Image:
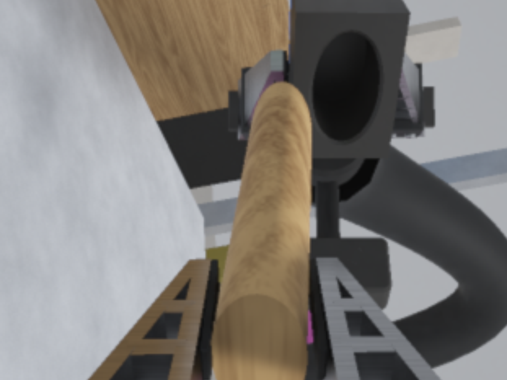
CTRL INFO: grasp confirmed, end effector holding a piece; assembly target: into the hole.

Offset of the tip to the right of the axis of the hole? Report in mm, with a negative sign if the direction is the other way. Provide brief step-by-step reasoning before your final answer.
Tip at (281,137), hole at (346,91)
Gap along the axis ≈ 26.5 mm
Pushed straight in, it lands at (279,91)
Its miss has a component of 66.2 px left
Scale that way ≈ 3.35 px/mm
Offset = 66.2 / 3.35 = 19.8 mm
=> -19.8
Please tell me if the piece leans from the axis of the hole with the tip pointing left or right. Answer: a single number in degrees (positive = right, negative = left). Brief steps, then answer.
Tip at (281,137)
50 mm back along its center line: (267,271)
If it were straight, that would be at (288,271)
The difference has a component of 20.2 px left
At about 5.16 px/mm, that's 20.2 / 5.16 = 3.9 mm
Its tail end leans asin(3.9 / 50) = 4° that way, so its tip points right
=> +4
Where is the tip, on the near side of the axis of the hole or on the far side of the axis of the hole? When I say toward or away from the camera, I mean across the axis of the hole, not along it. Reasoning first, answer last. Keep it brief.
Tip at (281,137), hole at (346,91)
Gap along the axis ≈ 26.5 mm
Pushed straight in, it lands at (279,91)
Its miss has a component of 11.4 px to the near side
Scale that way ≈ 3.02 px/mm
Offset = 11.4 / 3.02 = 3.8 mm
=> near side
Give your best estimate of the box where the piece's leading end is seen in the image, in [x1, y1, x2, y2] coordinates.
[251, 82, 311, 184]
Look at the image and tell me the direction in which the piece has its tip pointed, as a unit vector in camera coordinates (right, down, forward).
[0.05, -0.61, 0.79]
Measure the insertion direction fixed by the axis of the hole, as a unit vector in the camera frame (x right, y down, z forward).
[-0.03, -0.60, 0.80]
